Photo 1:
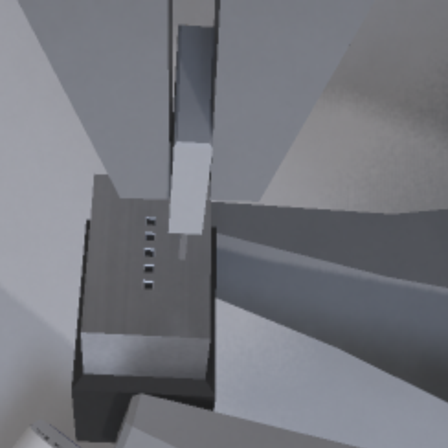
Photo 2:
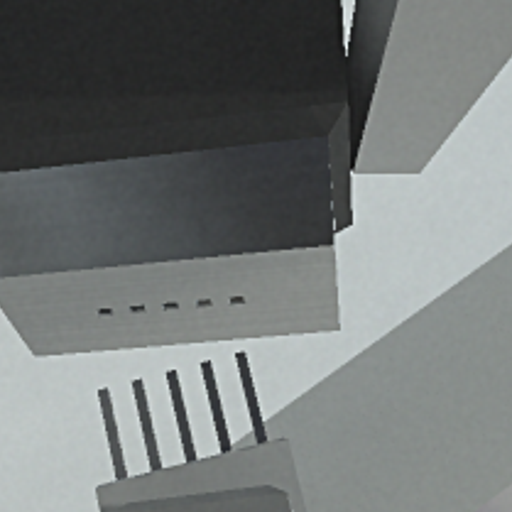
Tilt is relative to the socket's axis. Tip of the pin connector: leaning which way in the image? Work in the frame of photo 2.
Left
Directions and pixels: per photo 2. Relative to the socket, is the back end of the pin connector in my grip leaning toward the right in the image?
Yes
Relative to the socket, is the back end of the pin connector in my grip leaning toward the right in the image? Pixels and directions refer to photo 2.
Yes
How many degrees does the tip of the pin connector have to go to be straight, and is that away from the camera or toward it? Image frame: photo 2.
2°, toward the camera
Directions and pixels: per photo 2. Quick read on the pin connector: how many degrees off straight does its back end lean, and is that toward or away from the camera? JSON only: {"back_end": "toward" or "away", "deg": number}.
{"back_end": "toward", "deg": 2}
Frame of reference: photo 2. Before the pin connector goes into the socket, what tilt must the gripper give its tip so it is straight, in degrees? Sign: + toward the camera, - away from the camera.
+2°
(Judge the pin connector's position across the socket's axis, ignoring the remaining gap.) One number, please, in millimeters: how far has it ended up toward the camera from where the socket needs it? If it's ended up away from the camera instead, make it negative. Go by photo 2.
+3.8 mm
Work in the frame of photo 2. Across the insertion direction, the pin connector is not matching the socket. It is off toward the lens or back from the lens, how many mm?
Toward the lens, 3.8 mm.
